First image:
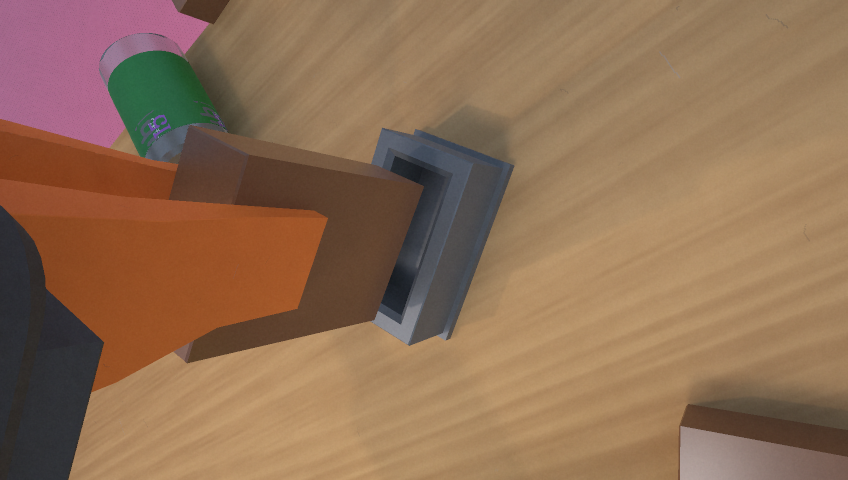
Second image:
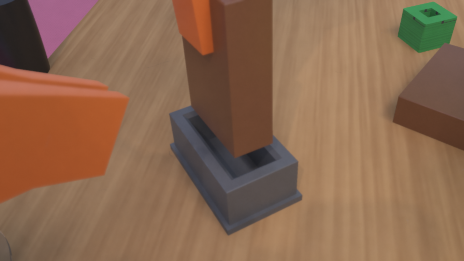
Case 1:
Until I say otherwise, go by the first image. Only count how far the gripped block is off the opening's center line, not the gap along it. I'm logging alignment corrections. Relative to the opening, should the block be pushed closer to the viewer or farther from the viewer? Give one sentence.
It should be pushed closer to the viewer.

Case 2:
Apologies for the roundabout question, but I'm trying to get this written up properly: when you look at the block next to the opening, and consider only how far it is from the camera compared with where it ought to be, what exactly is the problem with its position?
It's too far from the camera

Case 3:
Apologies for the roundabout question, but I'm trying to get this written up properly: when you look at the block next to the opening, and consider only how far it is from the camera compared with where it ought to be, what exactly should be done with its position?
Move it closer to the camera

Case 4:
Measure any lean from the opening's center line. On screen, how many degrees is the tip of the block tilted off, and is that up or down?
2°, down

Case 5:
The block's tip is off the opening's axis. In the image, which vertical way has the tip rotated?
Down

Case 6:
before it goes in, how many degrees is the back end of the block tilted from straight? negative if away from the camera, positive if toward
+3°

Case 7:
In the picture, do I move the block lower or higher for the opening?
Move it higher in the picture.

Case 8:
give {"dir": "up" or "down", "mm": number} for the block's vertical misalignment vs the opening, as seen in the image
{"dir": "down", "mm": 1.7}

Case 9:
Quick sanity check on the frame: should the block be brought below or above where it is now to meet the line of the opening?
Above
